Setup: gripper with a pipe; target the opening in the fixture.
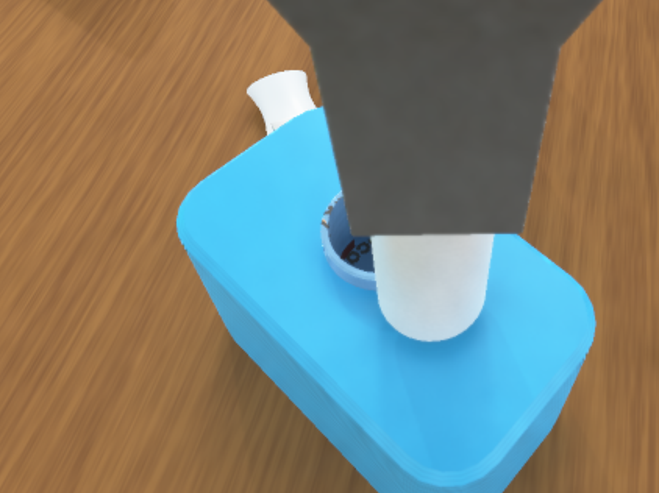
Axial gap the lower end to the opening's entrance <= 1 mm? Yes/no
yes
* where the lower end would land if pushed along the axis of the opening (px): (431, 289)
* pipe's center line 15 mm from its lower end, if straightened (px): (432, 243)
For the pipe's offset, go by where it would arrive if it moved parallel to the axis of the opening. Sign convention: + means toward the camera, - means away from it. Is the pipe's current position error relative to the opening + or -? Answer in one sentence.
The error is +.
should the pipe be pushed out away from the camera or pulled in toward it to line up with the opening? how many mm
pushed out away from the camera, 13.1 mm
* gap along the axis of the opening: 0.2 mm
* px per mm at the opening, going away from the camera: 4.9
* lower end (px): (431, 289)
